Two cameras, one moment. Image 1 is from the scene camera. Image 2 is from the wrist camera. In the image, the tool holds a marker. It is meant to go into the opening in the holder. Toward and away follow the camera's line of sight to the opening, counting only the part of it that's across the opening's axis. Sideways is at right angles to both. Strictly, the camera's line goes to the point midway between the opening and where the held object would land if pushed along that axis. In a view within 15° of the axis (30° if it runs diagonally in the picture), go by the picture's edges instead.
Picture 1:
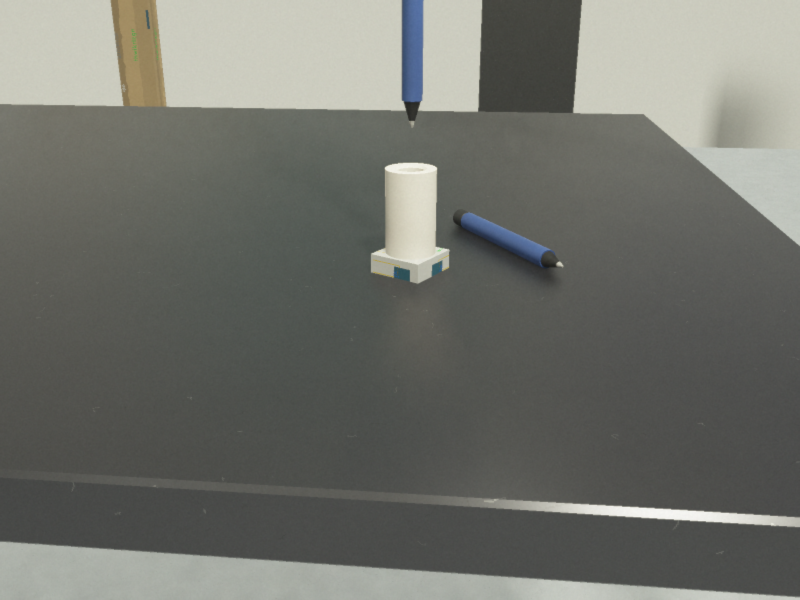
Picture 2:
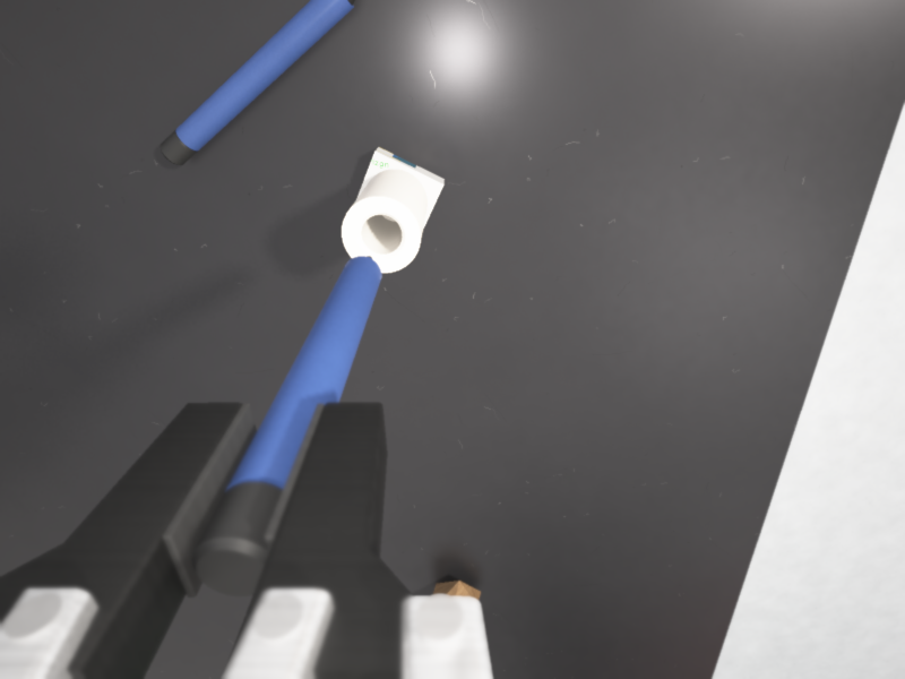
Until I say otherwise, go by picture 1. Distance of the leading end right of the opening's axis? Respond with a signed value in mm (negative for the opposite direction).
0.4

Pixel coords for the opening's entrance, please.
(410, 168)

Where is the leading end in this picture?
(411, 127)

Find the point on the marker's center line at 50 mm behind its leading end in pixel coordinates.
(412, 27)

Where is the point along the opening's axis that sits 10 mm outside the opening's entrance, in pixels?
(411, 149)

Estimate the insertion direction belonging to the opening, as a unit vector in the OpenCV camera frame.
[0.00, 0.93, 0.37]

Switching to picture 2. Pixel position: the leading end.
(370, 256)

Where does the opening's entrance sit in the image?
(381, 236)

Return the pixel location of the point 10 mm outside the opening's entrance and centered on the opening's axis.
(377, 245)

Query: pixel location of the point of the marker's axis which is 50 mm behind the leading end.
(337, 332)

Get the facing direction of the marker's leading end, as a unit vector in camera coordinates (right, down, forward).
[0.01, -0.49, 0.87]

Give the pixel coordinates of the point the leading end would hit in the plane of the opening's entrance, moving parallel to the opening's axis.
(379, 235)

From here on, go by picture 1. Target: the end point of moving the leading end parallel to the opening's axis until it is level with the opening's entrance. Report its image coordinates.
(411, 168)
